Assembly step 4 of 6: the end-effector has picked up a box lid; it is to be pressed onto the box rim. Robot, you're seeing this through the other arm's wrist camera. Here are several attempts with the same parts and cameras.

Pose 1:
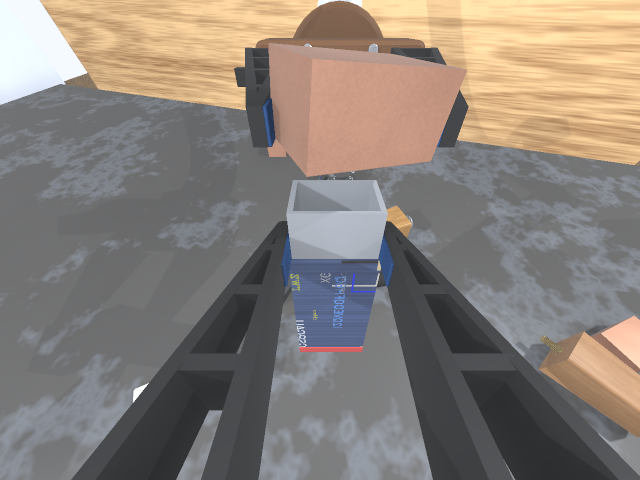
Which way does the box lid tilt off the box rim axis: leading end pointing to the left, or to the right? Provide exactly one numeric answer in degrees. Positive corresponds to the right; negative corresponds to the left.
-5
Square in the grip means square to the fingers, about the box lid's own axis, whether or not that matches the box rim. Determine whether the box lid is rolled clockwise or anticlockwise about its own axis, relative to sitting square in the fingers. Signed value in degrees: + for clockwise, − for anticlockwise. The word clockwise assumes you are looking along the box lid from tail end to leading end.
-25

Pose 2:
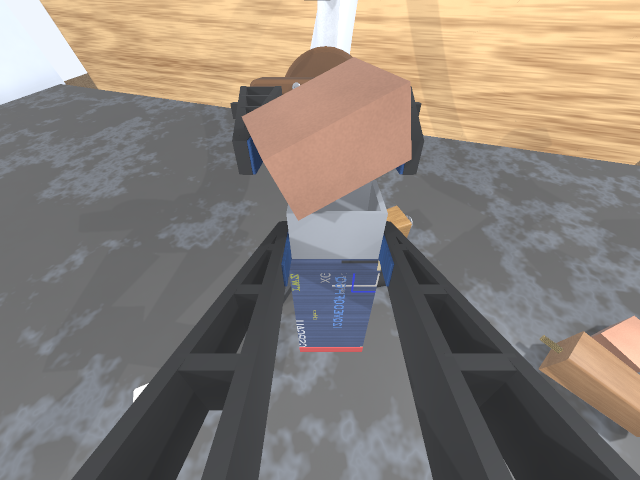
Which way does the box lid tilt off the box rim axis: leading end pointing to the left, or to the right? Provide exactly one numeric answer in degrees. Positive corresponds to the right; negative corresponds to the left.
16
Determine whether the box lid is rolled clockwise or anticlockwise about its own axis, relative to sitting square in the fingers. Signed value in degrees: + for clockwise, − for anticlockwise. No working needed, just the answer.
-23
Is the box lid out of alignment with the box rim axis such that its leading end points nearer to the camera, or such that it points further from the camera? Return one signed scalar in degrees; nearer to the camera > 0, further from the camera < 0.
-14

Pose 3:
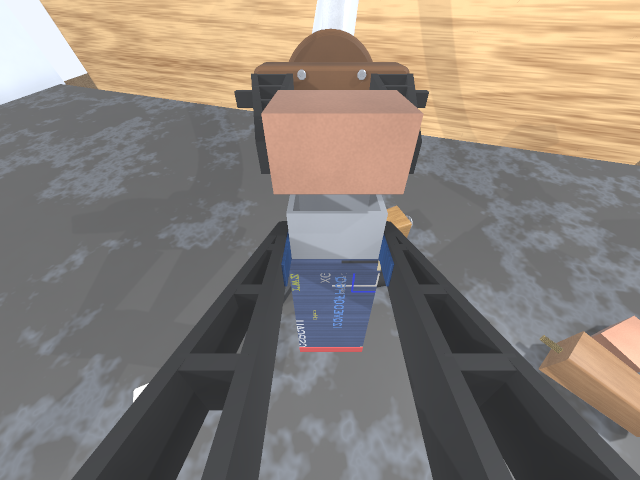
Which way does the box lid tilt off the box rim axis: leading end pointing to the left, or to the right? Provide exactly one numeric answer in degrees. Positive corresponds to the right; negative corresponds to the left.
0
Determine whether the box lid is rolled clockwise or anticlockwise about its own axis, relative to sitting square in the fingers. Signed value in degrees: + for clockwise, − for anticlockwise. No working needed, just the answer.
0
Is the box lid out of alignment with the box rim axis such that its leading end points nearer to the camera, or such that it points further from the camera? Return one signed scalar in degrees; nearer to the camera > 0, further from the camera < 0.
0
